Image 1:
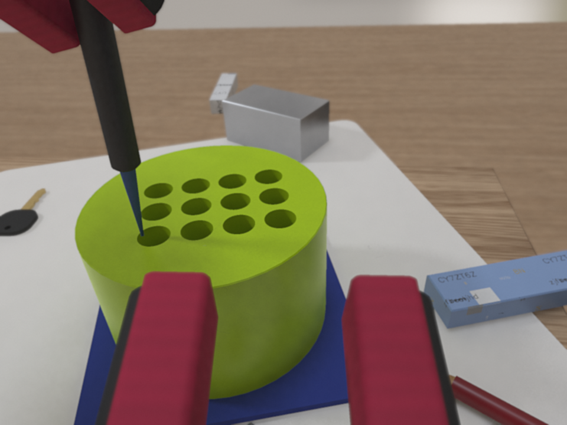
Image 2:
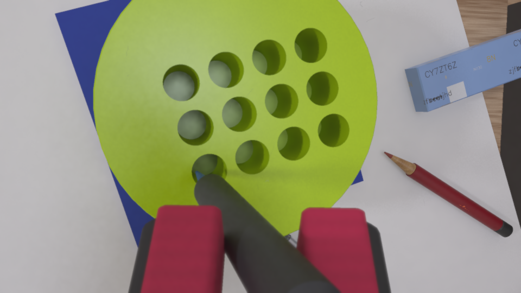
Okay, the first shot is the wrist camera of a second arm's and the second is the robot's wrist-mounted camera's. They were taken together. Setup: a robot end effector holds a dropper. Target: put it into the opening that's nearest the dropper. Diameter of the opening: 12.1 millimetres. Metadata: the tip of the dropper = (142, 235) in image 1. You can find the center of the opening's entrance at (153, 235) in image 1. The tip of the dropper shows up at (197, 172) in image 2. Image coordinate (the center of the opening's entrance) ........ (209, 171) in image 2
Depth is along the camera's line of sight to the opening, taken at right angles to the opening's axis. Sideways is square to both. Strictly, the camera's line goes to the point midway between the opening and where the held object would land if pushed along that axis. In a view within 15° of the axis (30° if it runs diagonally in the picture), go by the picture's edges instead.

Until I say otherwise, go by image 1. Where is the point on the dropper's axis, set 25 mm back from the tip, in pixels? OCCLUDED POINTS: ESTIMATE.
(129, 177)

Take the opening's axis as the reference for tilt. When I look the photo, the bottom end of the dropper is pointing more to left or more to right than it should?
left

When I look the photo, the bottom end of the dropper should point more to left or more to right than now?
right

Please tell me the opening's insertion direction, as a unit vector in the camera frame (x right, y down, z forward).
[0.05, 0.81, 0.58]

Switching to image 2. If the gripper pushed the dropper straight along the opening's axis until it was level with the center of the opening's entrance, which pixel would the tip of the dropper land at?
(197, 172)

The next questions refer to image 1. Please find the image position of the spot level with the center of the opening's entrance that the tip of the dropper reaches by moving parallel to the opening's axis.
(142, 235)

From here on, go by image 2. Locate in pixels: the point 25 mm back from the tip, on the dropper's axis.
(208, 187)

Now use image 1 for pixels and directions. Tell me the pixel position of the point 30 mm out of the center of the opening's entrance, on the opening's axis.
(134, 164)

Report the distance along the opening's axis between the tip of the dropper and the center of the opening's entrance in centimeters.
0.0 cm

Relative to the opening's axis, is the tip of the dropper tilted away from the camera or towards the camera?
away

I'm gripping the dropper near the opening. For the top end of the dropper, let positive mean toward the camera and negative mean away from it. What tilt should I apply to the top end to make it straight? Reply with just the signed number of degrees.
-2.7
